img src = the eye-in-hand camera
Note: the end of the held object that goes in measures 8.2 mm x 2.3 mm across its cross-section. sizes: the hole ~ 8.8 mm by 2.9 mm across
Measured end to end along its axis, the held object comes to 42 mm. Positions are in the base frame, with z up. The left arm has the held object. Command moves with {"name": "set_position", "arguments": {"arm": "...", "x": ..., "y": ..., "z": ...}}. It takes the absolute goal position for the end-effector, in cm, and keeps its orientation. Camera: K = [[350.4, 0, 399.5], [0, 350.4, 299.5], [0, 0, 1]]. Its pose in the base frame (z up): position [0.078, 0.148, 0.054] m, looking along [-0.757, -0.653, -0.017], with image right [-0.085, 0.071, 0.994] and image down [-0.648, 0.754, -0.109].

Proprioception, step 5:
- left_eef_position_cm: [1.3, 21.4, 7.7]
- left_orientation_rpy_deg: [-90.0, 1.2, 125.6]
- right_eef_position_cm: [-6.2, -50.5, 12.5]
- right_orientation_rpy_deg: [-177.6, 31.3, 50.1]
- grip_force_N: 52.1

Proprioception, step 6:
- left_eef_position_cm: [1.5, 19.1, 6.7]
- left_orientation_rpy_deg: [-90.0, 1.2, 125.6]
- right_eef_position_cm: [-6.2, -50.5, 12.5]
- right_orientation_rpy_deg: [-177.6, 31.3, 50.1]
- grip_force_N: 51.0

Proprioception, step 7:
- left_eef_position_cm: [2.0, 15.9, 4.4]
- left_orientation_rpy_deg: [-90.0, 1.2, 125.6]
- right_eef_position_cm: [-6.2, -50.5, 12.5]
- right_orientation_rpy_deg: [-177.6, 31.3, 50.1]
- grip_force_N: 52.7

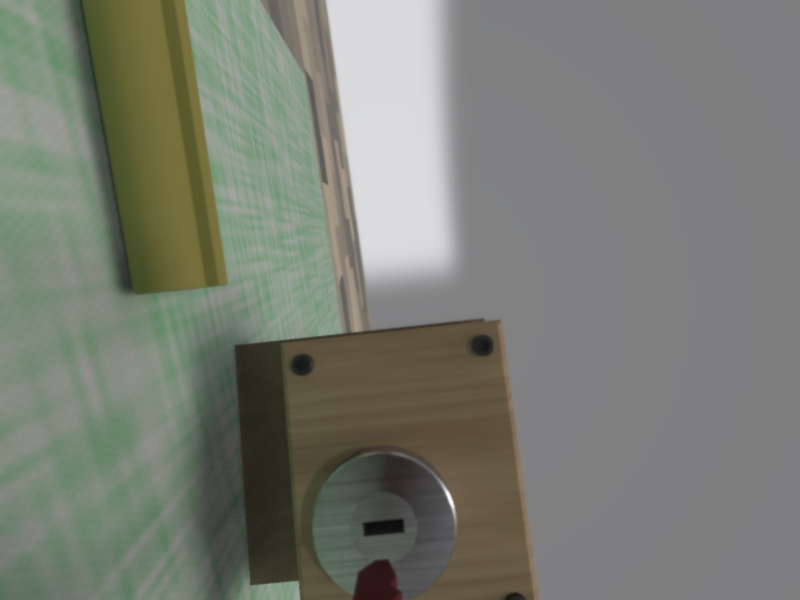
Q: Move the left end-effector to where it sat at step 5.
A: {"name": "set_position", "arguments": {"arm": "left", "x": 1.3, "y": 21.4, "z": 7.7}}
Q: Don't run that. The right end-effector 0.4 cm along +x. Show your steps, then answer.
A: Now at [-6.2, -50.5, 12.5]
Move by [0.4, 0.0, 0.0]
x: -6.2 + 0.4 = -5.8
y: -50.5 + 0.0 = -50.5
z: 12.5 + 0.0 = 12.5
=> {"name": "set_position", "arguments": {"arm": "right", "x": -5.8, "y": -50.5, "z": 12.5}}
